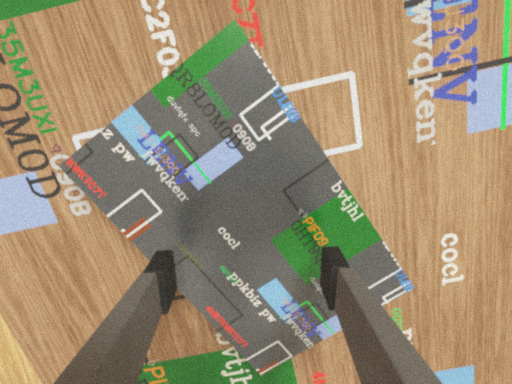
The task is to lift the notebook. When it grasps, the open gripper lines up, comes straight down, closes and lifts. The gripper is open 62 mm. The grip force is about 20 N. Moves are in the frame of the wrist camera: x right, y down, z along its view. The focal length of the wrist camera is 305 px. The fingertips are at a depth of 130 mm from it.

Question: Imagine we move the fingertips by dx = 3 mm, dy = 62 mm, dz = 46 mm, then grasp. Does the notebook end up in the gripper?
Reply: No.
